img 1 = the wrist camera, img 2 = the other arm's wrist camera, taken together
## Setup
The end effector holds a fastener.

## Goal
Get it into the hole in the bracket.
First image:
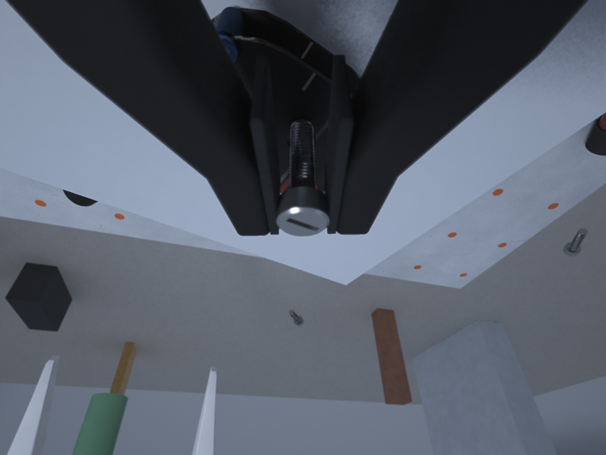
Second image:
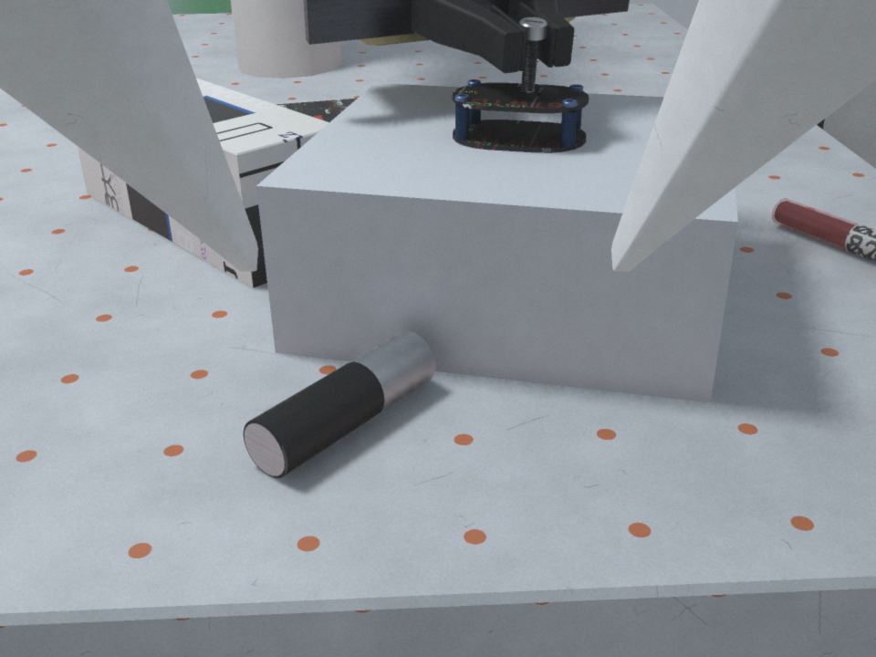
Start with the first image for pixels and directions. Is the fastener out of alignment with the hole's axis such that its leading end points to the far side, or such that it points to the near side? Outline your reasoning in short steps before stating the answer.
Leading end at x=301, y=127
20 mm back along its center line: x=302, y=204
If it were straight, that would be at x=303, y=193
The difference has a component of 11.0 px to the far side
At about 3.84 px/mm, that's 11.0 / 3.84 = 2.9 mm
Its tail end leans asin(2.9 / 20) = 8° that way, so its leading end points to the near side
Answer: Near side
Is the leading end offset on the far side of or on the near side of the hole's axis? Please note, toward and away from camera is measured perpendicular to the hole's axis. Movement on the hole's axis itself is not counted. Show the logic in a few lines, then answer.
The first image: leading end at x=301, y=127, hole at x=301, y=140
The second image: leading end at x=527, y=90, hole at x=531, y=94
Let g be the gap along the axis, d the offset away from the first image's camera, and s the offset to the right in the first image
s ≈ 0.2 mm
In the first image it looks -2.7 mm out along the axis: 0.59 g + 0.81 d = -2.7
In the second image it looks 1.3 mm out along the axis: 0.97 g - 0.23 d + 0.12 s = 1.3
Solving: g = 0.4 mm, d = -3.7 mm
Answer: Near side
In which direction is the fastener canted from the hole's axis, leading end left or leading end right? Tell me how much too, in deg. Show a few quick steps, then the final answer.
Leading end at x=301, y=127
20 mm back along its center line: x=302, y=204
If it were straight, that would be at x=303, y=193
The difference has a component of 1.4 px left
At about 5.51 px/mm, that's 1.4 / 5.51 = 0.3 mm
Its tail end leans asin(0.3 / 20) = 1° that way, so its leading end points right
Answer: Right, 1°
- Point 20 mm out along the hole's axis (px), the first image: x=303, y=205
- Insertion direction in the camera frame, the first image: [-0.02, -0.78, 0.63]
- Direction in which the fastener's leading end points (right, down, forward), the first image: [-0.01, -0.86, 0.51]
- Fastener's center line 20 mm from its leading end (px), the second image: x=532, y=34
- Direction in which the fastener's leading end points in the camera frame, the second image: [-0.03, 0.80, 0.60]
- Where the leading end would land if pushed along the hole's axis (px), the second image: x=527, y=91
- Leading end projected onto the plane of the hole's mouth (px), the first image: x=301, y=126
